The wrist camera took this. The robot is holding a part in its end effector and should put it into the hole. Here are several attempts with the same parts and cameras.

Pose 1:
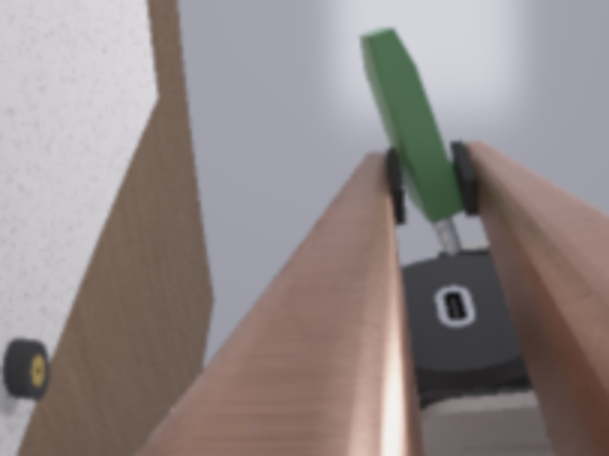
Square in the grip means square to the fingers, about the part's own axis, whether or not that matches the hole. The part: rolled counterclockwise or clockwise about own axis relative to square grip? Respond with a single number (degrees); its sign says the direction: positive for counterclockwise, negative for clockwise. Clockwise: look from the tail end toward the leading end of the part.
8
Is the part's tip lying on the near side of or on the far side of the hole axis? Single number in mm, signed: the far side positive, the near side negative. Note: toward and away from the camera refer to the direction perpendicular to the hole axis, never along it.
1.4
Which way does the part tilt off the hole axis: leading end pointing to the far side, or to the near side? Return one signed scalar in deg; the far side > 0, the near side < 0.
-7

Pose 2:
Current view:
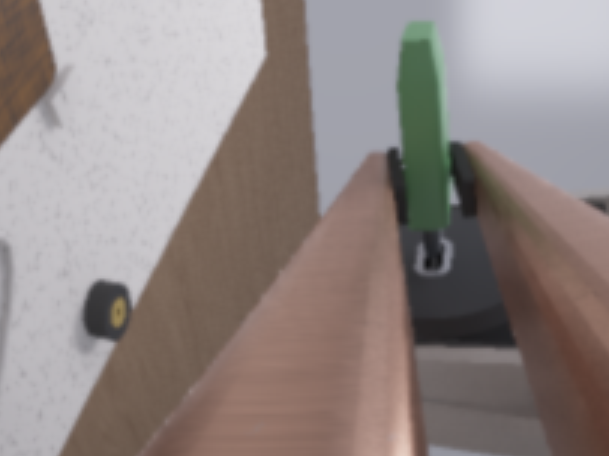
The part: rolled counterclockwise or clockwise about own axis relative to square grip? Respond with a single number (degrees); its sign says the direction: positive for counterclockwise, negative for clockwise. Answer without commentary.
-11
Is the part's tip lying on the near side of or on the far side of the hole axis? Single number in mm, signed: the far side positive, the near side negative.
0.0
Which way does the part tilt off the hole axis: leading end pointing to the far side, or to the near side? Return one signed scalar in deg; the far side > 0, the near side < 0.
0

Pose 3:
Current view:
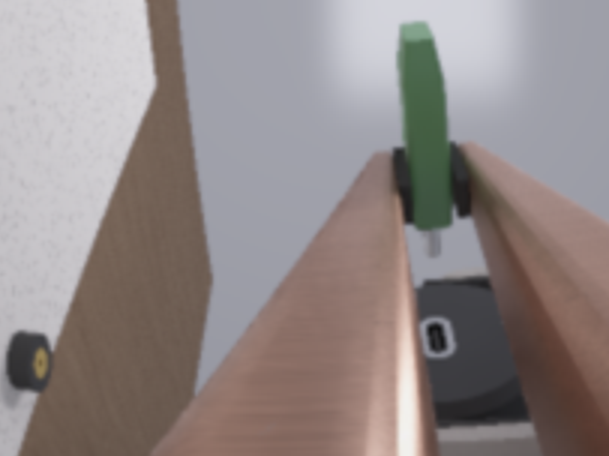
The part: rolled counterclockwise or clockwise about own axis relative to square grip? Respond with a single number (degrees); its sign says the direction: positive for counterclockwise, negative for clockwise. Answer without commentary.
0
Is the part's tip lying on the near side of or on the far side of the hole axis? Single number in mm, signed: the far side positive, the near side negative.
0.0
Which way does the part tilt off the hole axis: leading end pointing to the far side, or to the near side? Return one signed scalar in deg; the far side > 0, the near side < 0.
0

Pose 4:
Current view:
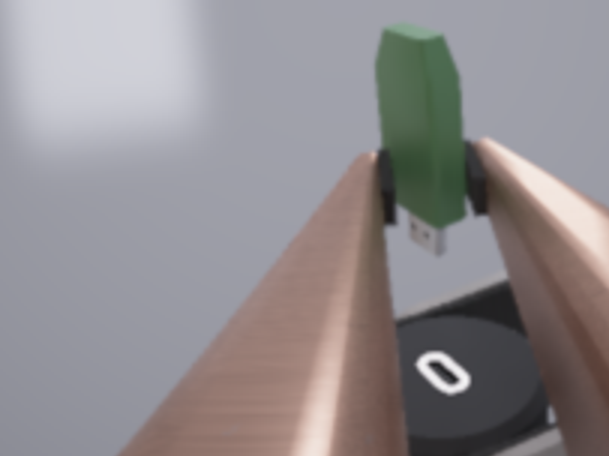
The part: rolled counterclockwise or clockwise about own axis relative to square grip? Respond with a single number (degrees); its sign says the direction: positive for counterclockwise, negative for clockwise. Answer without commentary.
29
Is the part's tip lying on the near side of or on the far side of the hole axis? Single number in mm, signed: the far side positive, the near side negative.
1.3
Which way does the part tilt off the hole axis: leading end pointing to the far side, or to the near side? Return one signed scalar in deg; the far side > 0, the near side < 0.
0

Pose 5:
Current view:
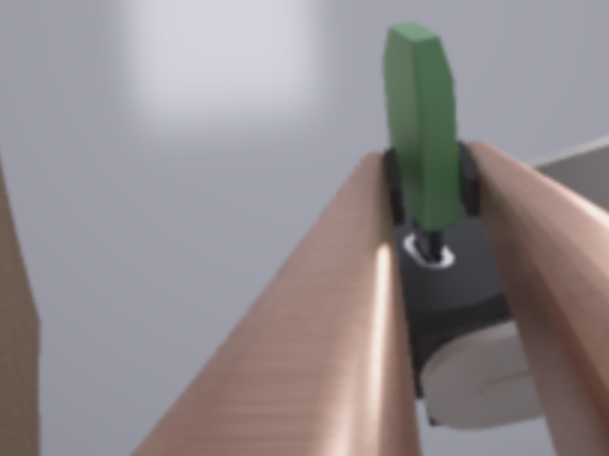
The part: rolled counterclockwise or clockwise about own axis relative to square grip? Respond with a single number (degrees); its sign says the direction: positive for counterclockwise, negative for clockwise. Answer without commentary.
17
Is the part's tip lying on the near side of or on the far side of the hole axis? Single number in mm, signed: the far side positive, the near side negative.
-0.2
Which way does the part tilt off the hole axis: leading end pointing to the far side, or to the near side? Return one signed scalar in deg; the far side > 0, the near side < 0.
0

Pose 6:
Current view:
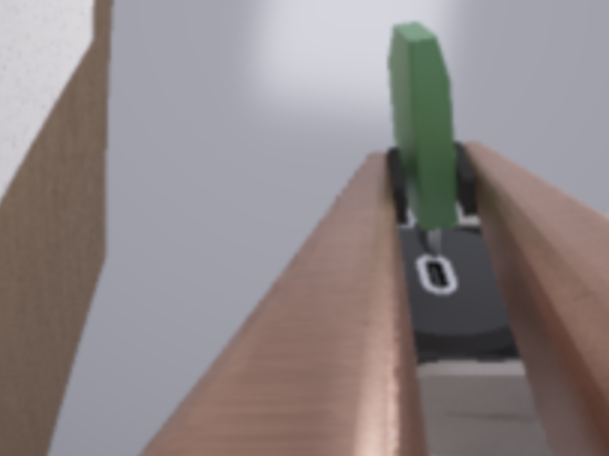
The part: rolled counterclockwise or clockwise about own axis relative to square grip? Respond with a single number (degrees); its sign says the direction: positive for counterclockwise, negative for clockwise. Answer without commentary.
10
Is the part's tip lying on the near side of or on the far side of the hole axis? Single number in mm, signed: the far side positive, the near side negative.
-0.4
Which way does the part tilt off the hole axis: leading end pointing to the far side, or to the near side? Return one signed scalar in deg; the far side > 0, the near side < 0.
2

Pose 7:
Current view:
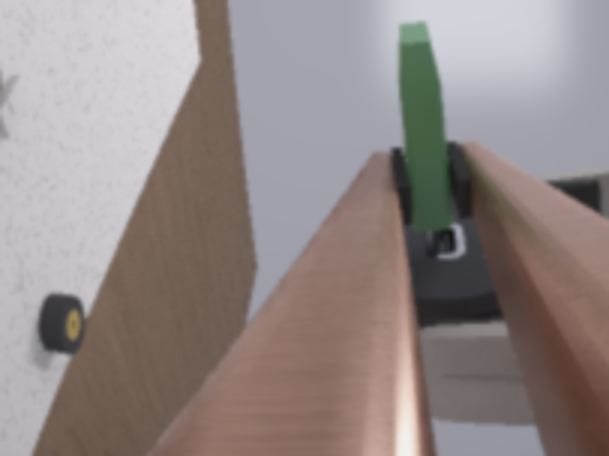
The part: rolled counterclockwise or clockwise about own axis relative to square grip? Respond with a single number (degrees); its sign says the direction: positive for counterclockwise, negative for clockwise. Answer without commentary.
-3
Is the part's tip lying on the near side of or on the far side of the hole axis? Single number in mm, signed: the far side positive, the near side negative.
-3.9
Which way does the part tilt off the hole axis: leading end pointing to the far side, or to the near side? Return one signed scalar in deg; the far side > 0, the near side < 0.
1
